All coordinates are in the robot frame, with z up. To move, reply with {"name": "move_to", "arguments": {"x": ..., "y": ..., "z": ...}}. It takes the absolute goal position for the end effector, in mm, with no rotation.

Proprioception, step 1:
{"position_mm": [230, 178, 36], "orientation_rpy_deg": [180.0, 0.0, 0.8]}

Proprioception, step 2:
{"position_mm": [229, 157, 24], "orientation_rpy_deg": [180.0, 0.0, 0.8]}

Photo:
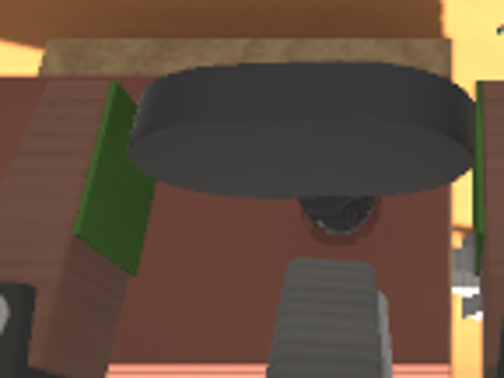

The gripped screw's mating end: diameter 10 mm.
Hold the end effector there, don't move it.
{"name": "move_to", "arguments": {"x": 229, "y": 157, "z": 24}}

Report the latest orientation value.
[180.0, 0.0, 0.8]

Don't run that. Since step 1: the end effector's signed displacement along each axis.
[-1, -21, -12]
